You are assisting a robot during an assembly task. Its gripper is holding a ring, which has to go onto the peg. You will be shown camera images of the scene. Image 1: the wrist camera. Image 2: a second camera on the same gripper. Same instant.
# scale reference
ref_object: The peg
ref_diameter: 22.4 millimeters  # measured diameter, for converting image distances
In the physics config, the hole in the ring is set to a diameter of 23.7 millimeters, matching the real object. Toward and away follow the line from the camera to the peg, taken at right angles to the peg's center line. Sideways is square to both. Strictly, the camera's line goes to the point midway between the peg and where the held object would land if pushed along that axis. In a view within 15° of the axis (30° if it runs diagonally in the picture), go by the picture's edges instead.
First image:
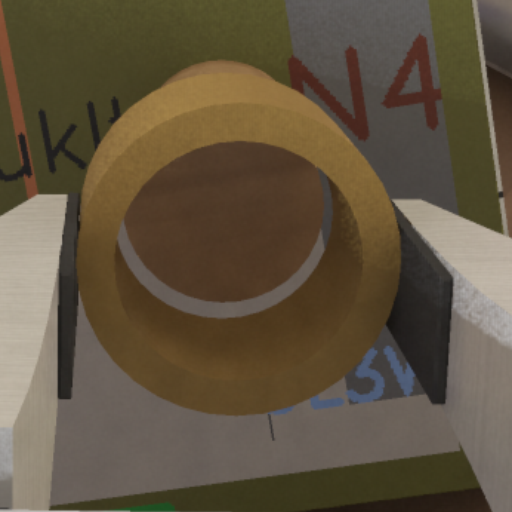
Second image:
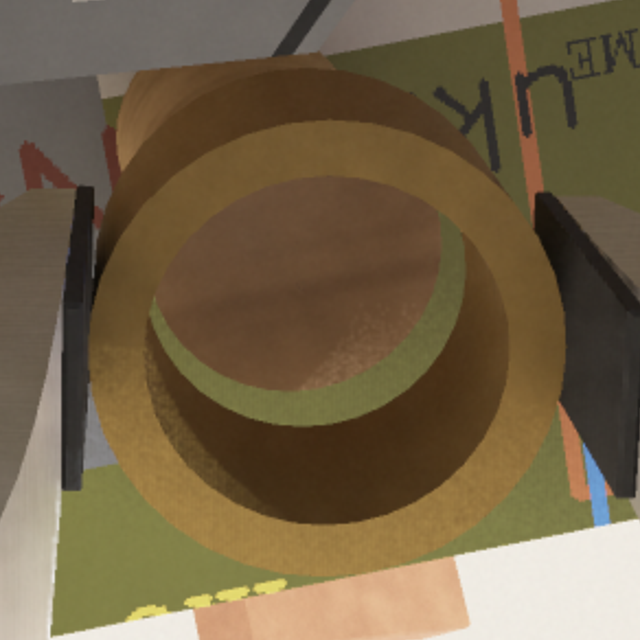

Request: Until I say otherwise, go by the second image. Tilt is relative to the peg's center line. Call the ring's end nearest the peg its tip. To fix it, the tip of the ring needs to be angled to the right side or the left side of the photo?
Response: It needs to be angled to the left side.

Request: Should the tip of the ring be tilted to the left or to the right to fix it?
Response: The tip should be tilted to the left.

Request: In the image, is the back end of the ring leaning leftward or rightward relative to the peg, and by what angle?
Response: Leftward, 3.5°

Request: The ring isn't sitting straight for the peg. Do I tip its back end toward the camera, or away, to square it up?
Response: Away

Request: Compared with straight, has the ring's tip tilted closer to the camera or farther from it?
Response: Farther from the camera.

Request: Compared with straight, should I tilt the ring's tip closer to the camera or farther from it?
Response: Closer to the camera.
